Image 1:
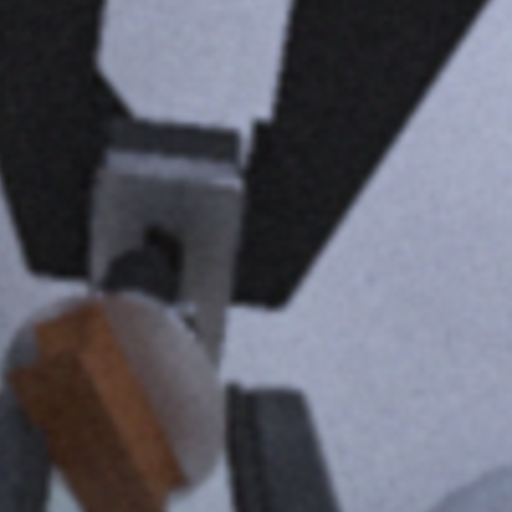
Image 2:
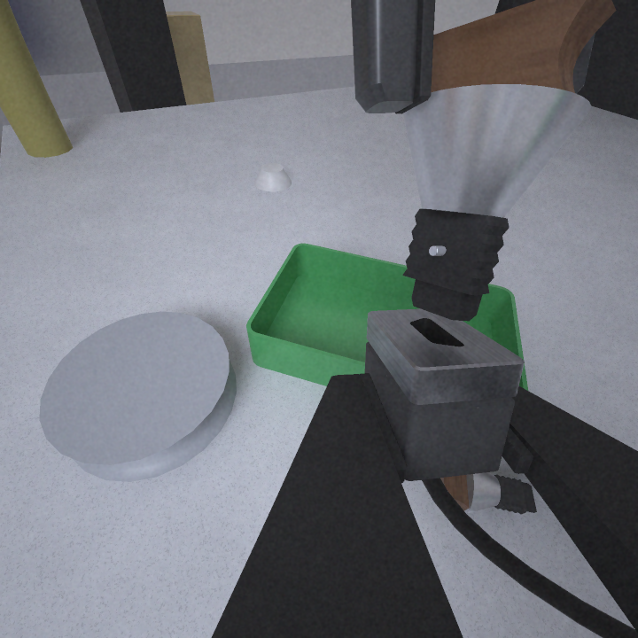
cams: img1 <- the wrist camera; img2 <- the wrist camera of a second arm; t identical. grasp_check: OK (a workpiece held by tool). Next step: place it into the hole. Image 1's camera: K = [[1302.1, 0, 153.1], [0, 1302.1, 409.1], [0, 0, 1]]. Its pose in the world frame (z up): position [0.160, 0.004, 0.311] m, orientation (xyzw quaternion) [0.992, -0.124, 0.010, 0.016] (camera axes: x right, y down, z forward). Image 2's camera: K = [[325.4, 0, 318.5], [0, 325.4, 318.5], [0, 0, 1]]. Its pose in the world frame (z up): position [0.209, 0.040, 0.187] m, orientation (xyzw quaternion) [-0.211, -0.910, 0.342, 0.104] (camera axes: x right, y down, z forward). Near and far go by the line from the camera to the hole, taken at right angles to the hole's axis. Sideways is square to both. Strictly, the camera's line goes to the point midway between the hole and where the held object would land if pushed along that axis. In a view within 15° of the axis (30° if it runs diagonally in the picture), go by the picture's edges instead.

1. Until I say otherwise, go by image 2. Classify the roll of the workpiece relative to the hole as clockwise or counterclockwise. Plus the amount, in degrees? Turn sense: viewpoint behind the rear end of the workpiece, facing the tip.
counterclockwise, 31°

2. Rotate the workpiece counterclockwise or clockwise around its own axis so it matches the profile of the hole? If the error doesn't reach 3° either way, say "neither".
clockwise

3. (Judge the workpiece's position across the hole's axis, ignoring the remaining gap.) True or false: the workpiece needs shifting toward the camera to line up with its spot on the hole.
False

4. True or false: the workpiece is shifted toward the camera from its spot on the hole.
True

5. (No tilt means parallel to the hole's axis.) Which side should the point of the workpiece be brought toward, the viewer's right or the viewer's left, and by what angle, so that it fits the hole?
The viewer's right, 6°

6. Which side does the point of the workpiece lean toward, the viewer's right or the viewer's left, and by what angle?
The viewer's left, 6°

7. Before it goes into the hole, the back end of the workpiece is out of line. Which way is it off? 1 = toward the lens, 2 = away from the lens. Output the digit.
2

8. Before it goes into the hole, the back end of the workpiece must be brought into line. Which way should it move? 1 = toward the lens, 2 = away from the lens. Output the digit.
1
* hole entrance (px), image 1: [160, 278]
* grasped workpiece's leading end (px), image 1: [161, 285]
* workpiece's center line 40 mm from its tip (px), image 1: [100, 439]
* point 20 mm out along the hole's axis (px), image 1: [154, 346]
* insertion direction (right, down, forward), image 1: [0.04, -0.50, 0.87]
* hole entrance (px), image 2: [432, 331]
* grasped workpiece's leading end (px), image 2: [436, 311]
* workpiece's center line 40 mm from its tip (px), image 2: [499, 60]
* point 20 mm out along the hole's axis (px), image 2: [445, 226]
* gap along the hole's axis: 4 mm
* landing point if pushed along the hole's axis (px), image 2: [433, 333]
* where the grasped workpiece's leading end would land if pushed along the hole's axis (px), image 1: [162, 272]

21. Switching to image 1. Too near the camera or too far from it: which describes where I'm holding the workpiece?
Too near the camera.

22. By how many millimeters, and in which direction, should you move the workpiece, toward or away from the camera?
1 mm away from the camera
